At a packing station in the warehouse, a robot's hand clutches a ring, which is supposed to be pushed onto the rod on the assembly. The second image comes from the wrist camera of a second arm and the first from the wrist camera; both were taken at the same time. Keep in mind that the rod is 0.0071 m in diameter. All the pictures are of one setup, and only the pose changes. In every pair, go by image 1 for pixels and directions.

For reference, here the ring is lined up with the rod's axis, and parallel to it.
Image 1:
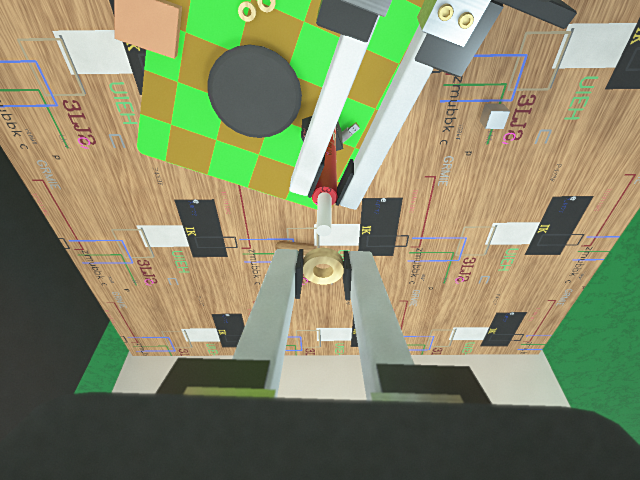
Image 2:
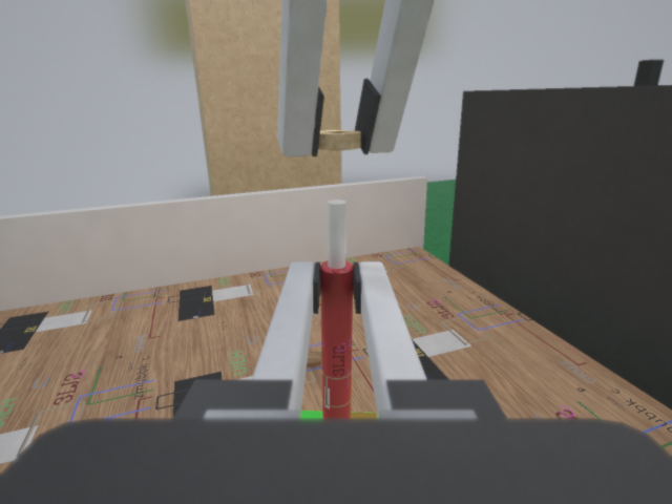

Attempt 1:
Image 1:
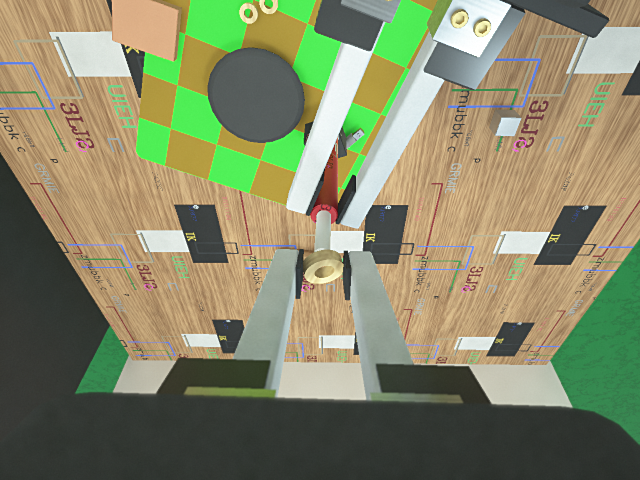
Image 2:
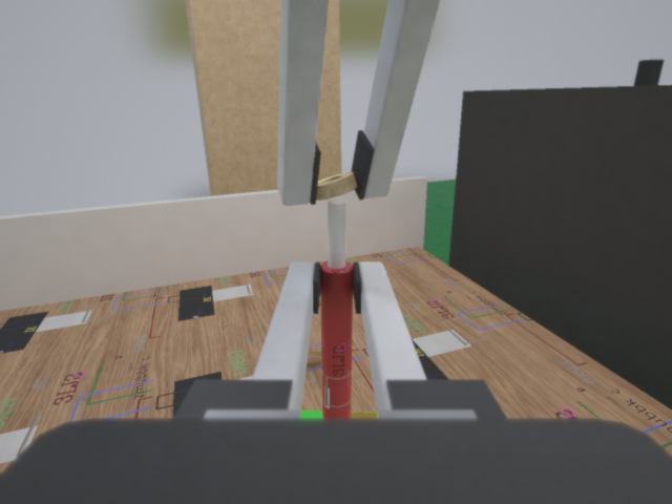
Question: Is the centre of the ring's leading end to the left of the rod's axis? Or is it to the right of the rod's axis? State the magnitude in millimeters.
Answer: 0.0 mm

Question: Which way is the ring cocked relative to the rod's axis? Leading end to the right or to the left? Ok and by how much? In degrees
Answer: Left, 15°

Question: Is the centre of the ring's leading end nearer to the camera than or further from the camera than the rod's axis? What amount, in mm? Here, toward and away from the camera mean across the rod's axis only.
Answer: Further, 1.7 mm
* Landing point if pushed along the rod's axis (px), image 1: (321, 256)
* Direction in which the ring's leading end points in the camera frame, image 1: [-0.22, -0.74, 0.64]

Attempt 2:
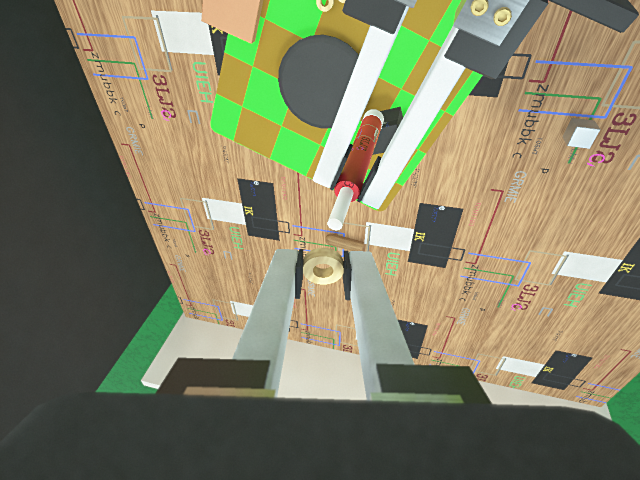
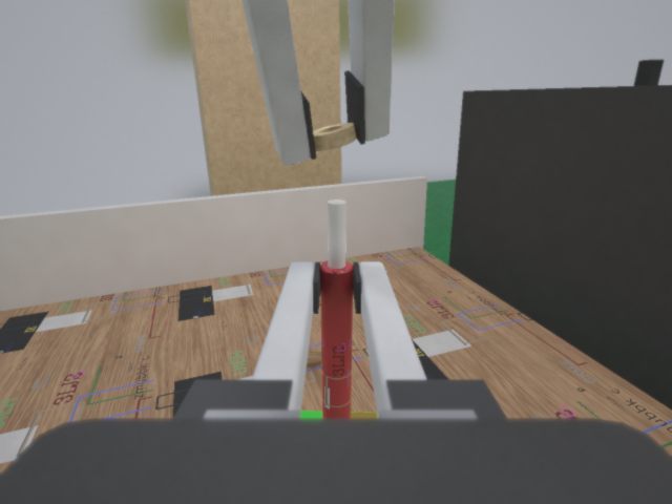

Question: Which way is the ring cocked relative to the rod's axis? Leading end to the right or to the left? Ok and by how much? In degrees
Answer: Left, 13°

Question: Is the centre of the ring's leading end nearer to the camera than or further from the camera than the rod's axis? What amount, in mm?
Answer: Further, 3.4 mm
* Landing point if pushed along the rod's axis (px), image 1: (334, 230)
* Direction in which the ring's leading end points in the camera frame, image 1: [0.02, -0.65, 0.76]

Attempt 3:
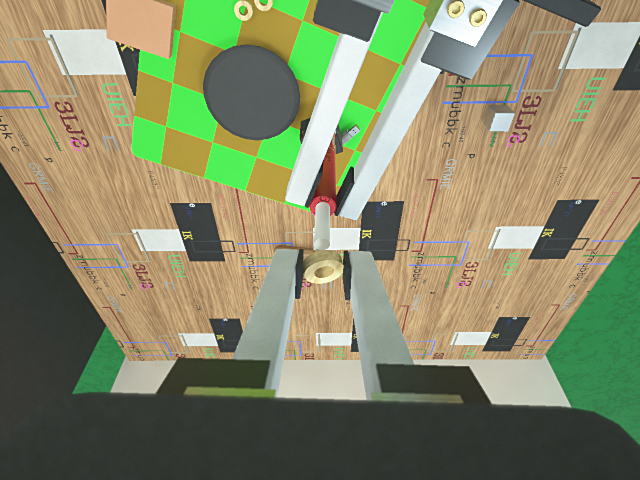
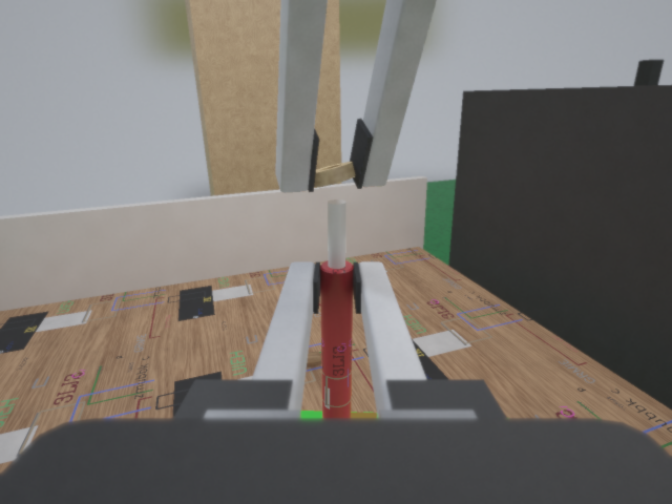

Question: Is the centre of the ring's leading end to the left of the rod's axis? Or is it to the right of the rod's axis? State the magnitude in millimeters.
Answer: Right, 0.1 mm

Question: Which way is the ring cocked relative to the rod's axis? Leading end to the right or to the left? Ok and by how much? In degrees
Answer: Left, 13°

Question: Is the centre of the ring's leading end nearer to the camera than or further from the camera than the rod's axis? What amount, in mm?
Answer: Further, 3.6 mm
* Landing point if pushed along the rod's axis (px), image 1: (322, 250)
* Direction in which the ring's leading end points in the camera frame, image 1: [-0.19, -0.75, 0.63]
